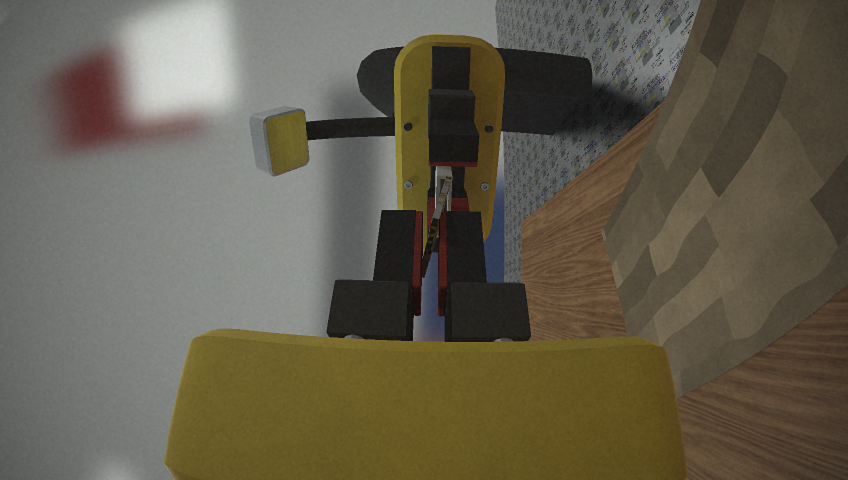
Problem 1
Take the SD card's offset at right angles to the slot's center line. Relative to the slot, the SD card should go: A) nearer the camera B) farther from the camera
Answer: B
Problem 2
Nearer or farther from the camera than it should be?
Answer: nearer
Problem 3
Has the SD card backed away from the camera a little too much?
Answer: No
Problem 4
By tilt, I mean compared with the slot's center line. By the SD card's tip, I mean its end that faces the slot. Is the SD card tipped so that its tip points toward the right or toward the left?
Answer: Its tip points toward the right.
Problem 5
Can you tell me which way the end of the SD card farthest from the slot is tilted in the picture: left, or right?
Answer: Left
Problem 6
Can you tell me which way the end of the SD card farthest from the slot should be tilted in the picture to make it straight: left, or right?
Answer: Right
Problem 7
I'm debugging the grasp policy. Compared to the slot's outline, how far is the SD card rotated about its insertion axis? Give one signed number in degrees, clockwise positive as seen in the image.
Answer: 11°
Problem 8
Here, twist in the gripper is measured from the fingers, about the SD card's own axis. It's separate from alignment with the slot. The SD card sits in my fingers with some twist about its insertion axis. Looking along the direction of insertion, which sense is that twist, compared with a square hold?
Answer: Clockwise
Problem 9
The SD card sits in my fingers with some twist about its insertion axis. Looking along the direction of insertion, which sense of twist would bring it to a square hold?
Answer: Counterclockwise
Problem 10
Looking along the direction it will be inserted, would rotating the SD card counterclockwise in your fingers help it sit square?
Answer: Yes
